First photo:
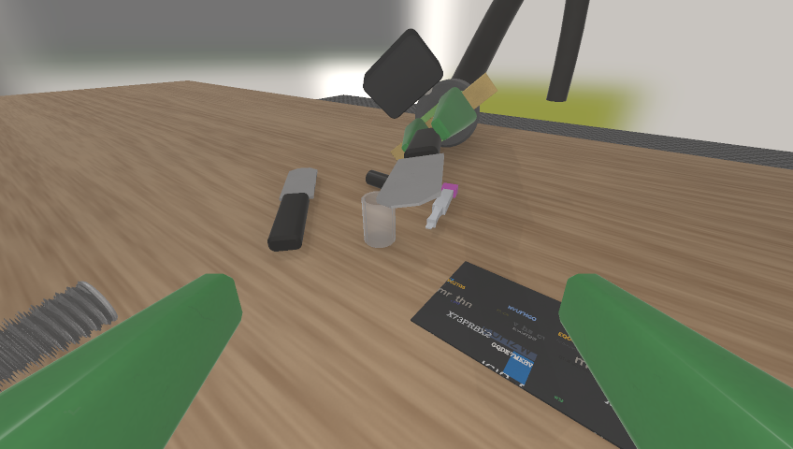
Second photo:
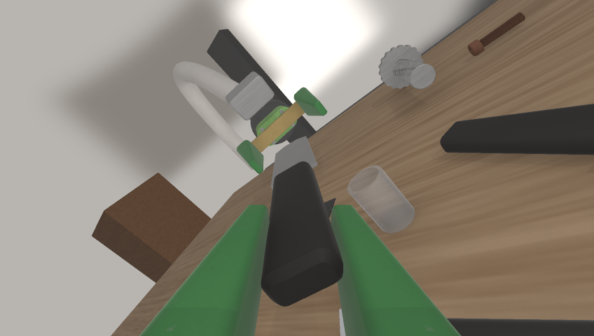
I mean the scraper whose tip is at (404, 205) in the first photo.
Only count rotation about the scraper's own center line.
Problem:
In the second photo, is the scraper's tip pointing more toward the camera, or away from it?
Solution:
Away
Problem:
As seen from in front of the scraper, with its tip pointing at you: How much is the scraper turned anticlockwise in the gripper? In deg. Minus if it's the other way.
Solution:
-30
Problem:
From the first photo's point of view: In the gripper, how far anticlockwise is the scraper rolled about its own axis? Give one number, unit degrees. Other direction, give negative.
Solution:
-30
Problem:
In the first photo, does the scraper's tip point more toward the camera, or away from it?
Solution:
Toward
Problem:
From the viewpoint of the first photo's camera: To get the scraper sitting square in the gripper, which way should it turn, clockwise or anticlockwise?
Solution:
Anticlockwise
